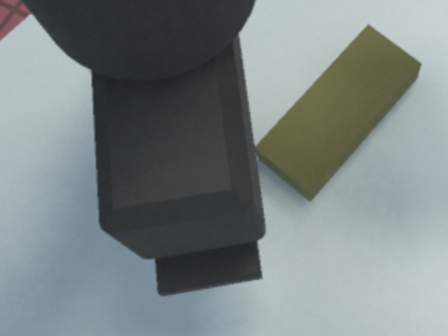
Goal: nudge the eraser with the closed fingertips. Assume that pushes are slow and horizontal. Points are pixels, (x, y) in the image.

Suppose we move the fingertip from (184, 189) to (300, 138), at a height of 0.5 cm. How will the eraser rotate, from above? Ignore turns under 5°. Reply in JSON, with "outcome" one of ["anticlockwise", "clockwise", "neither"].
{"outcome": "neither"}
